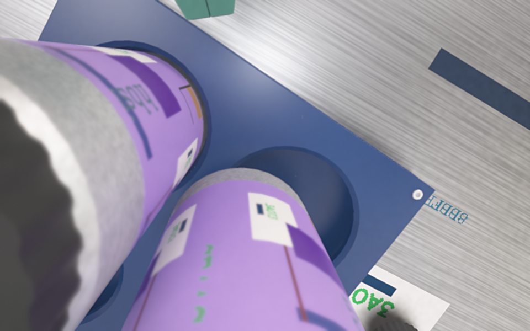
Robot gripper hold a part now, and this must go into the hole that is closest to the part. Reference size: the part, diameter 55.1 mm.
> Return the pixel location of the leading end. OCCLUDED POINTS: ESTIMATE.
[240, 234]
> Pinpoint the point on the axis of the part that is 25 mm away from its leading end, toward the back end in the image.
[240, 265]
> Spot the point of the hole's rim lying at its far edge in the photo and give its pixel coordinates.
[282, 283]
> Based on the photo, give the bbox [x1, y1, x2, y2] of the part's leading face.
[175, 172, 303, 291]
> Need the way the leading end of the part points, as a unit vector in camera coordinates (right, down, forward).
[-0.07, -0.25, 0.97]
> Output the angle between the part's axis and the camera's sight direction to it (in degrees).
24
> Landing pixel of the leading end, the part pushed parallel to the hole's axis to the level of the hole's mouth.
[241, 227]
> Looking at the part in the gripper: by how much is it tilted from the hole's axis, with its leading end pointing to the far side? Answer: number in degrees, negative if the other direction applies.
0
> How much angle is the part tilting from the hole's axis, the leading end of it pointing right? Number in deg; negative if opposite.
-4
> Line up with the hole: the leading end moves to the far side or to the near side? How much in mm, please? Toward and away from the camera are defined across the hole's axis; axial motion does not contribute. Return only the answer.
3.2 mm to the near side
